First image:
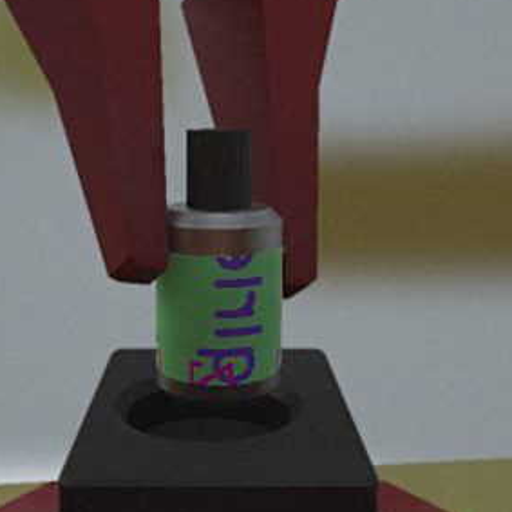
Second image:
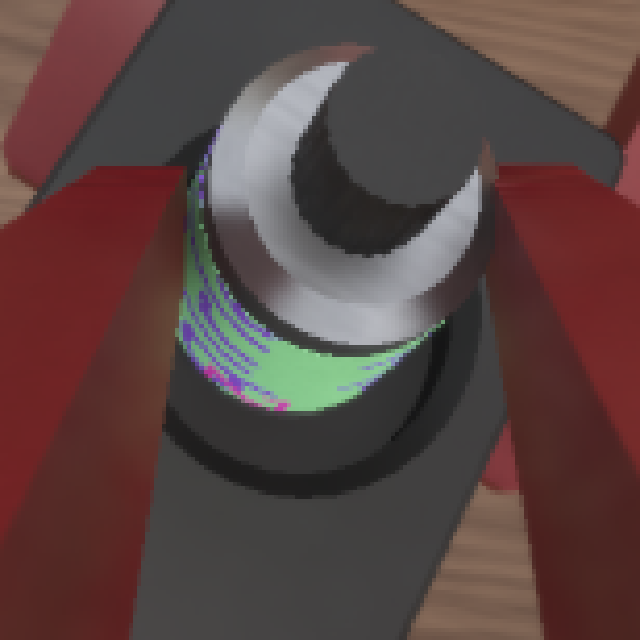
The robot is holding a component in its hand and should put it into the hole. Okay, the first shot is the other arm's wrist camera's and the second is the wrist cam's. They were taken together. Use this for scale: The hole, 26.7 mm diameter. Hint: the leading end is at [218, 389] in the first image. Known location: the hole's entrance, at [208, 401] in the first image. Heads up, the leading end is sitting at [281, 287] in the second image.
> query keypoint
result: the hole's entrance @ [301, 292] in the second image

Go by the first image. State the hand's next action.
It's lined up and straight, so push it straight in.
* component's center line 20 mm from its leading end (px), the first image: [218, 270]
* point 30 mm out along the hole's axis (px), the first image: [208, 219]
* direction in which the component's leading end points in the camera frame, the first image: [0.00, 0.99, 0.16]
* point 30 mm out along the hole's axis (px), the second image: [385, 187]
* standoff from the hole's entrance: 1.7 mm
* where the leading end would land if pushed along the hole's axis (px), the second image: [277, 291]
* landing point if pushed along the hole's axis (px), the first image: [218, 399]
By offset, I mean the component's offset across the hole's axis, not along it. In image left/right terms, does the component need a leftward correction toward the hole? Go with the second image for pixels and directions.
No
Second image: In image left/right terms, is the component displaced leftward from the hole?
Yes
